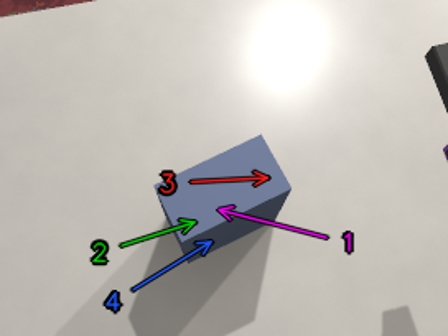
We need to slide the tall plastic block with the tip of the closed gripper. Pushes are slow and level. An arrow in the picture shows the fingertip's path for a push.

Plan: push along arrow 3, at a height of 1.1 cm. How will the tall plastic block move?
It slides, and turns clockwise by about 20° (seen from above).
